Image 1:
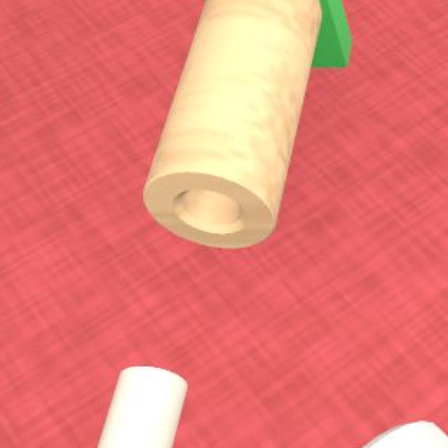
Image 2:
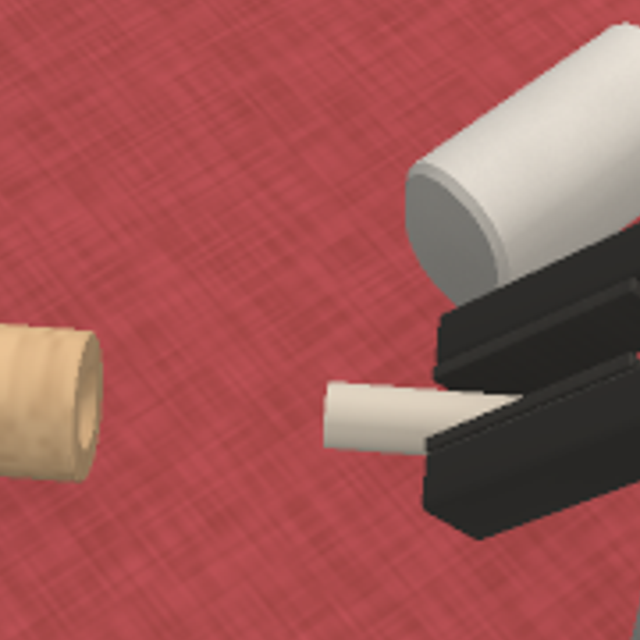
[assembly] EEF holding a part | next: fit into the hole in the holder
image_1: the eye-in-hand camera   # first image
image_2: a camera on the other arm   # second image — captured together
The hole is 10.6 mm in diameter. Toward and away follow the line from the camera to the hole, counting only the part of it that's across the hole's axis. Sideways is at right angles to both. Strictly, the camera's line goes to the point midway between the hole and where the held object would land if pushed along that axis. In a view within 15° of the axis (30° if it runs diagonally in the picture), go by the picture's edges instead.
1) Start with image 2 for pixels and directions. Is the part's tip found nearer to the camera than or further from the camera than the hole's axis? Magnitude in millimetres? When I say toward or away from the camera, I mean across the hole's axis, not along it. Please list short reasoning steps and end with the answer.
Image 2: tip at (327, 414), hole at (88, 407)
Image 1: tip at (154, 381), hole at (210, 212)
Let g be the gap along the axis, d the offset away from image 2's camera, and s the offset downward in image 2
s ≈ -1.7 mm
In image 2 it looks 35.5 mm out along the axis: 0.98 g + 0.19 d = 35.5
In image 1 it looks -1.4 mm across the axis (right is positive): 0.85 d - 0.52 s = -1.4
Solving: g = 36.7 mm, d = -2.7 mm
Final answer: nearer, 2.7 mm

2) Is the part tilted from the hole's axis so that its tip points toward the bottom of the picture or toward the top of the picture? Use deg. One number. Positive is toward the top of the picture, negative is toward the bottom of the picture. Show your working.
Tip at (327, 414)
10 mm back along its center line: (393, 420)
If it were straight, that would be at (393, 420)
The difference has a component of 0.0 px toward the bottom of the picture
At about 6.63 px/mm, that's 0.0 / 6.63 = 0.0 mm
Its rear end leans asin(0.0 / 10) = 0° that way
Final answer: 0
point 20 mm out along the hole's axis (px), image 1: (185, 303)
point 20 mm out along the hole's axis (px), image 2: (218, 417)
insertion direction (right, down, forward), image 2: [-1.00, -0.08, 0.02]
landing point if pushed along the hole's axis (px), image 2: (85, 396)
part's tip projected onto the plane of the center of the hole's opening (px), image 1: (204, 201)
